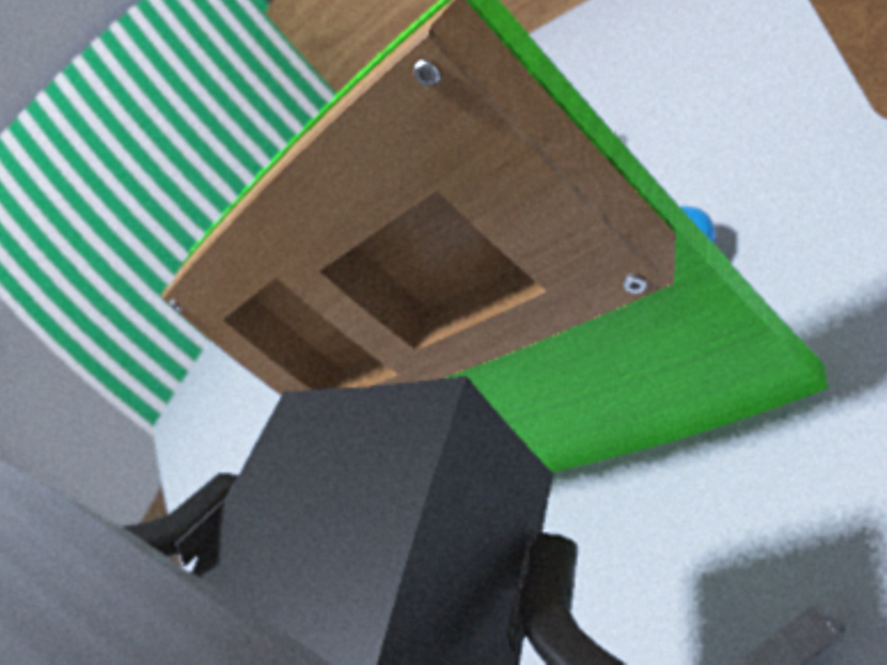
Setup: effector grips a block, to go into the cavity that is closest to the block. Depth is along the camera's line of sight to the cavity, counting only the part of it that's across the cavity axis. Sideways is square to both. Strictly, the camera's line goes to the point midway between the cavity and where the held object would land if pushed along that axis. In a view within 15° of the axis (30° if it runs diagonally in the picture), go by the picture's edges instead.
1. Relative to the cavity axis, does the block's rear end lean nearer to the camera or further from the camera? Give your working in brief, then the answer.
If it were straight, the block would be seen about 66° from end-on
It's seen about 62° from end-on
Its rear end leans 66 - 62 = 4° nearer to the camera, so its leading end points further from the camera
Final answer: Nearer

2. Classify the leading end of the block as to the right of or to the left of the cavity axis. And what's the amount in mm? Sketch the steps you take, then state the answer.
Leading end at (412, 433), cavity at (423, 282)
Gap along the axis ≈ 36.4 mm
Pushed straight in, it lands at (462, 290)
Its miss has a component of 39.2 px to the right
Scale that way ≈ 4.58 px/mm
Offset = 39.2 / 4.58 = 8.6 mm
Final answer: Right, 8.6 mm

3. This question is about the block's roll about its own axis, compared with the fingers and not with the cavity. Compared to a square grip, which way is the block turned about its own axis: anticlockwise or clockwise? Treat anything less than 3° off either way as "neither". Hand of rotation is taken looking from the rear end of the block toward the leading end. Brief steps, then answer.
Across its leading end, its midline runs from (366, 386) to (453, 473)
Square in the fingers, that would run from (393, 388) to (428, 471)
So it's rolled about 23° anticlockwise
Final answer: Anticlockwise

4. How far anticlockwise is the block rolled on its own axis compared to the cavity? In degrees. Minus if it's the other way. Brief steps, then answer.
Across its leading end, its midline runs from (366, 386) to (453, 473)
Matched to the cavity, that would run from (353, 389) to (467, 472)
So it's rolled about 16° clockwise
Final answer: -16

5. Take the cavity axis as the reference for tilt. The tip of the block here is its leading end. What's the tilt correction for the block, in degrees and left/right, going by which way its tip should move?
2° left

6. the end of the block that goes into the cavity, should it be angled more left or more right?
left
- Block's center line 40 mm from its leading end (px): (342, 634)
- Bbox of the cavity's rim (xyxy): [318, 190, 546, 350]
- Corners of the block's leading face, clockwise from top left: (289, 391), (466, 375), (549, 469), (374, 473)
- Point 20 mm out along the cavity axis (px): (393, 354)
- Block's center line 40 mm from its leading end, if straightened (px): (350, 639)
